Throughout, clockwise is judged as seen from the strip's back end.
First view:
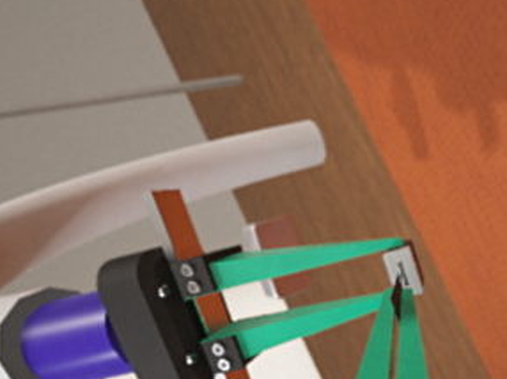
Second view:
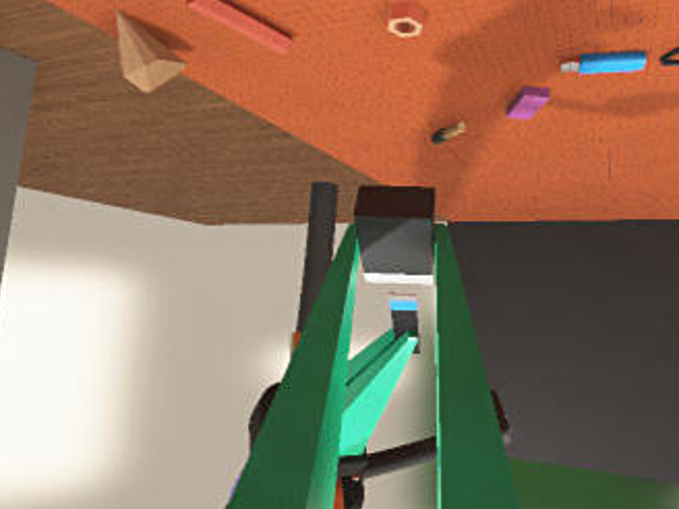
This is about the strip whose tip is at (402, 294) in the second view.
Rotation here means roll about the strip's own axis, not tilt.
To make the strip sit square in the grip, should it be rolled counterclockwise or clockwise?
clockwise
